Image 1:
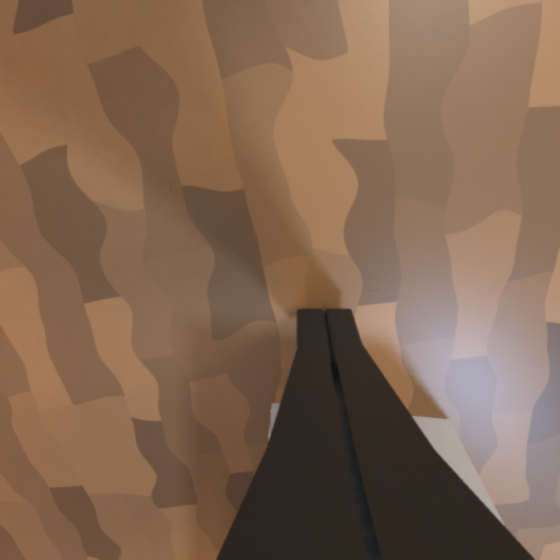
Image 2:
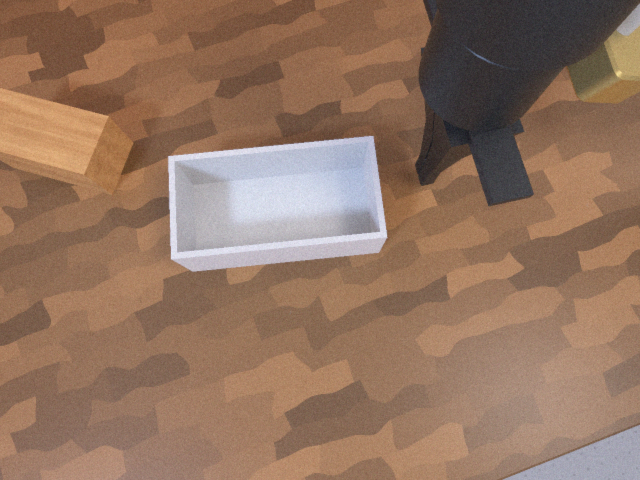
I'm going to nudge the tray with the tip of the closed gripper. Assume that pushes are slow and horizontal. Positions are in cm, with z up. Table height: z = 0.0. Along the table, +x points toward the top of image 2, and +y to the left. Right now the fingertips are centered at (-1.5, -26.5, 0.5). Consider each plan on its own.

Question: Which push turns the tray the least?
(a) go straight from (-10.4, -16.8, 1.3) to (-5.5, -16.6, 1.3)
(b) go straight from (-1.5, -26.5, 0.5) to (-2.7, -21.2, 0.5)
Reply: (b)

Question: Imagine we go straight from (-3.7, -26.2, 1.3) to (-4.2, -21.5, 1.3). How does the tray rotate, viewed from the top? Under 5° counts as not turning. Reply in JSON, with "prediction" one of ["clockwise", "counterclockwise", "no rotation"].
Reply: {"prediction": "no rotation"}

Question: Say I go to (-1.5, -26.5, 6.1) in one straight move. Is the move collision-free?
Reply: Yes

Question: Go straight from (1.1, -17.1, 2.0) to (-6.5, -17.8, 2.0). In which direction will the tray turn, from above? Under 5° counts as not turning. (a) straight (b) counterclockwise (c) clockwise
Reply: c

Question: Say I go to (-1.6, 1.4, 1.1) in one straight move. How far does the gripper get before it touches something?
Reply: About 3.4 cm

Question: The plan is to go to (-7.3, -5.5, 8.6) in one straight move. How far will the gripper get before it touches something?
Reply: About 3.9 cm

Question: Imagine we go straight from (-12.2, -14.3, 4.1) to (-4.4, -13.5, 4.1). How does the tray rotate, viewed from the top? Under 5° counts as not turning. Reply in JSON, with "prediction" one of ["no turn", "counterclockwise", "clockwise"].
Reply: {"prediction": "clockwise"}

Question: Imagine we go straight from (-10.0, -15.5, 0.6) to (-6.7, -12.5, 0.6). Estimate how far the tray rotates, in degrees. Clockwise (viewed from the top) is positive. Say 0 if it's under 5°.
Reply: 24

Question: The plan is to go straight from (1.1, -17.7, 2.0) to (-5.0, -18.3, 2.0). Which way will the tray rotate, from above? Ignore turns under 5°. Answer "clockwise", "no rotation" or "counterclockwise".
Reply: clockwise

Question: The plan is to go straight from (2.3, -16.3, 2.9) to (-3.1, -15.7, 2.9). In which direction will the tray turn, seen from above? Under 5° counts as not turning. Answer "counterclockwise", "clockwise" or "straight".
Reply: straight
